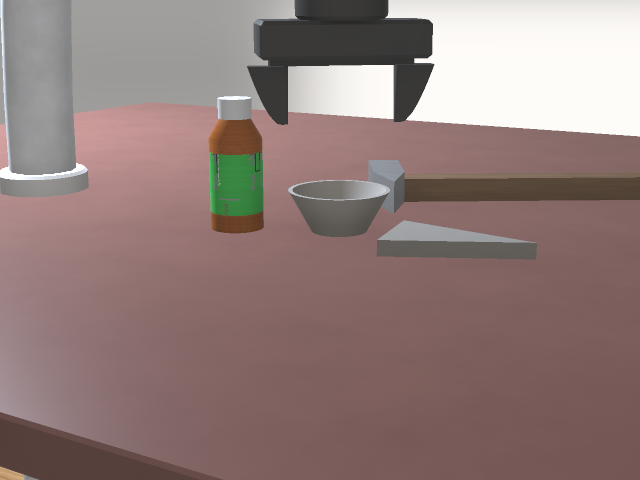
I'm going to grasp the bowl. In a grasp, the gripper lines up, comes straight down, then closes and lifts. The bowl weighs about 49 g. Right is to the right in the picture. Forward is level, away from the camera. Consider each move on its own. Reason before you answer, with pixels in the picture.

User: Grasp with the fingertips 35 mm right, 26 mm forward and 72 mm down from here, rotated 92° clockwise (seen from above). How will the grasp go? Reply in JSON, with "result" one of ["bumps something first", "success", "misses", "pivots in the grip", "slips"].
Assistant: Open fingertips: (373, 194) and (391, 216)
Their height above the table: 22 mm
Way in: clear.
The fingers overlap it by 14 mm from their tips.
They meet a corner or a slope.
That's too steep for friction to hold.
Answer: {"result": "slips"}

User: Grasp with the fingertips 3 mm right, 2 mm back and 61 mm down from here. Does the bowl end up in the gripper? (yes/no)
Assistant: Open fingertips: (292, 200) and (396, 196)
Their height above the table: 33 mm
Way in: clear.
The fingers overlap it by 2 mm from their tips.
They meet a corner or a slope.
That's too steep for friction to hold.
Answer: no

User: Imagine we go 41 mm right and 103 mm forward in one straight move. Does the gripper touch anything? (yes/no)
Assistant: Path of the gripper's tip: (341, 123) to (384, 107)
Height above the table: 94 mm to 94 mm
Nothing is in the way.
Answer: no

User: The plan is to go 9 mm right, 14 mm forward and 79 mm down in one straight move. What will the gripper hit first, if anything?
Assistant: Path of the gripper's tip: (341, 123) to (351, 215)
Height above the table: 94 mm to 15 mm
After 60 mm, a finger hits the bowl at (297, 194).
Answer: The bowl
